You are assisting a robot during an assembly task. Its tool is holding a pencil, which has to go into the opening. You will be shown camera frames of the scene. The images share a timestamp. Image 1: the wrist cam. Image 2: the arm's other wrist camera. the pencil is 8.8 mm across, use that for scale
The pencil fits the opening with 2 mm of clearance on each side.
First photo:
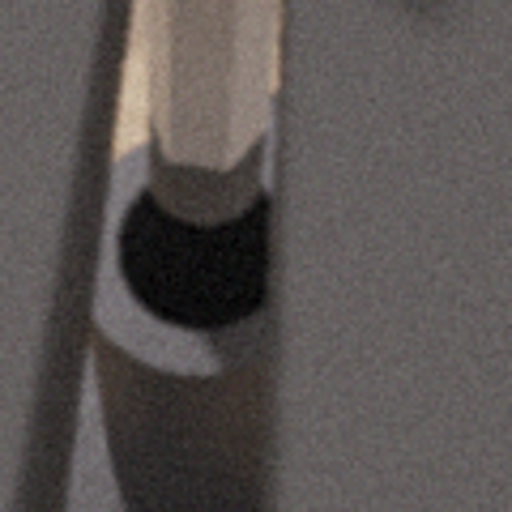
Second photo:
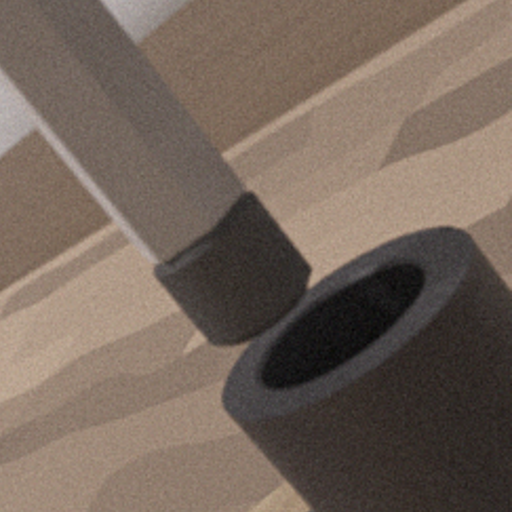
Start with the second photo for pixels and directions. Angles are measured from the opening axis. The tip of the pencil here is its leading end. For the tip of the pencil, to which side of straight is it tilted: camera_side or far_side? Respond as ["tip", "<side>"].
["tip", "camera_side"]

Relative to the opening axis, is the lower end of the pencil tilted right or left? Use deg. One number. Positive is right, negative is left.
-1

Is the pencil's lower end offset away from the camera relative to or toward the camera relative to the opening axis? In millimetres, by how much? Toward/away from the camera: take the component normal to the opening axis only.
Away, 3 mm

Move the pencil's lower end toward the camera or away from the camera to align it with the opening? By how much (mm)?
Toward, 3 mm
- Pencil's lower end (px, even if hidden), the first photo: (205, 174)
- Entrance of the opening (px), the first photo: (202, 245)
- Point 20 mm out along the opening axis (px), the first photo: (196, 127)
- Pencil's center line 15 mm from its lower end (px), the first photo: (208, 80)
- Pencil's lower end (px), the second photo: (266, 314)
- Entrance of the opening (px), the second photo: (336, 324)
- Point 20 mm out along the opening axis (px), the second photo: (174, 124)
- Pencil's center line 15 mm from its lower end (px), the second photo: (149, 169)
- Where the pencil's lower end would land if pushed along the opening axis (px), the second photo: (288, 342)
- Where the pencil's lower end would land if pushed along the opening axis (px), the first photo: (205, 191)

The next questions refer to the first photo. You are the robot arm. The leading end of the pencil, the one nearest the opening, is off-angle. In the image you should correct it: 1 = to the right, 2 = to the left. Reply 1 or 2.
1

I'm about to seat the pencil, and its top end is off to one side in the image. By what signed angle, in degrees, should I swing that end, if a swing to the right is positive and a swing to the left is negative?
-2°
